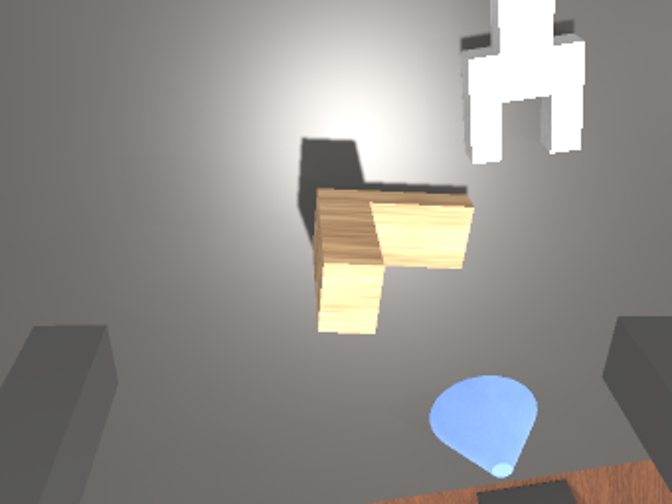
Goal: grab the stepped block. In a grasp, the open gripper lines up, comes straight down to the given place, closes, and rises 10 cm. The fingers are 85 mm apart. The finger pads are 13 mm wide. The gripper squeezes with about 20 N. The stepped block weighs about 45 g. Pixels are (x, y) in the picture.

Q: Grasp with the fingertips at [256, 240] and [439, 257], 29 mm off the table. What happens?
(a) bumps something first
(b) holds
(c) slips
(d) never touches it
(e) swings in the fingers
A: b
